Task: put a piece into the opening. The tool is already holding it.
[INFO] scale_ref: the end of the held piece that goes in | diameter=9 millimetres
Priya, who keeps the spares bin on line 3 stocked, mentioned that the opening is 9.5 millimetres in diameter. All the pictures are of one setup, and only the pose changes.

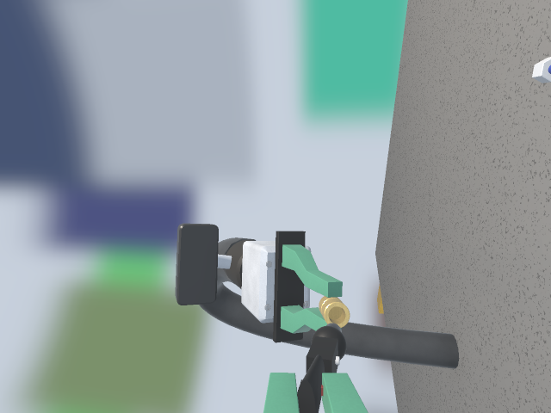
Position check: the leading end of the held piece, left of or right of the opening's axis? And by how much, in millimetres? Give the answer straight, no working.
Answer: Left, 4.4 mm
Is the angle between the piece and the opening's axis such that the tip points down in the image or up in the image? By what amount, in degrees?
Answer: Up, 5.0°
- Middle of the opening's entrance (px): x=337, y=315

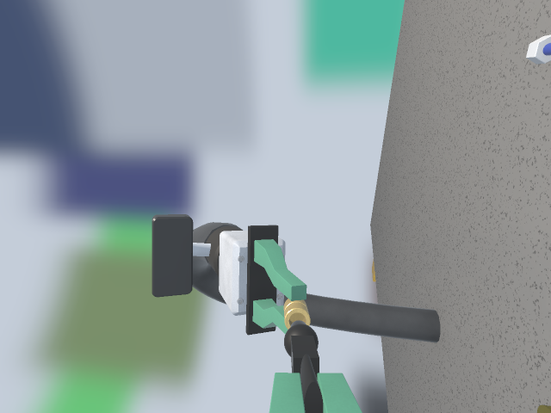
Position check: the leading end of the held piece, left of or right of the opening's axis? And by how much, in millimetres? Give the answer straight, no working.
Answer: 0.0 mm
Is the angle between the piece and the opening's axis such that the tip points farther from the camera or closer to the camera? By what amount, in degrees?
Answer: 0.0°
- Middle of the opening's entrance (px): x=297, y=321

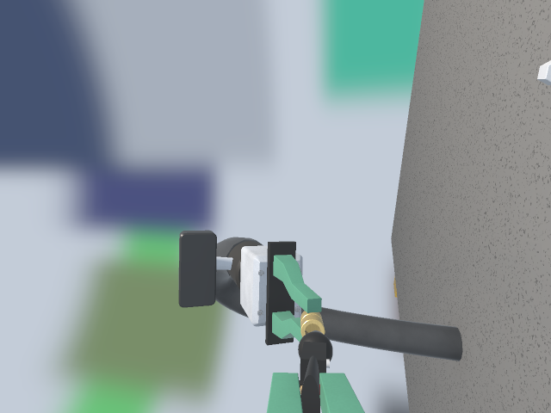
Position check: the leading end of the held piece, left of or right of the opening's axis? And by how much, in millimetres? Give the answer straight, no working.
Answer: Right, 1.3 mm
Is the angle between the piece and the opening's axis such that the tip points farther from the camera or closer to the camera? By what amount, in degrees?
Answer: Farther, 4.1°
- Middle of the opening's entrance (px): x=312, y=331
